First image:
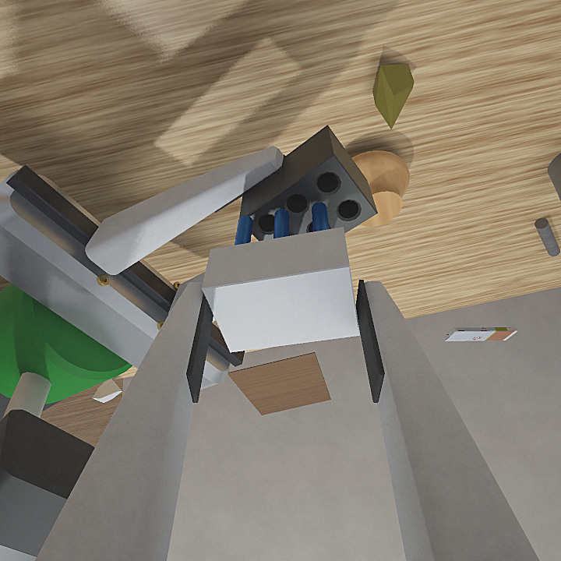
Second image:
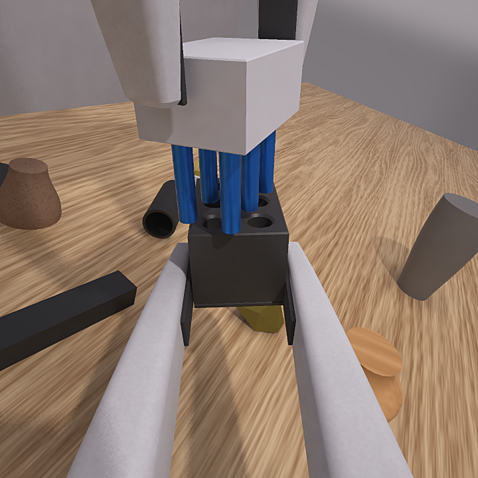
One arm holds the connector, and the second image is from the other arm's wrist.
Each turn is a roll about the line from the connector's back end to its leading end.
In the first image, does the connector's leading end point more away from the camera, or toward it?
Away
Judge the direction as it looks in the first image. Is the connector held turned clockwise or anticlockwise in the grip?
Anticlockwise
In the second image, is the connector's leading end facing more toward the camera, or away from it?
Away
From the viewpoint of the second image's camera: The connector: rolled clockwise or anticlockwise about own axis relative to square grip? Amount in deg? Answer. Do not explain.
Anticlockwise, 11.8 degrees
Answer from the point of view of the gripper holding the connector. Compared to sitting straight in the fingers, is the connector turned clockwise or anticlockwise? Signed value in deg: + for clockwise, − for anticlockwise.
-11.8
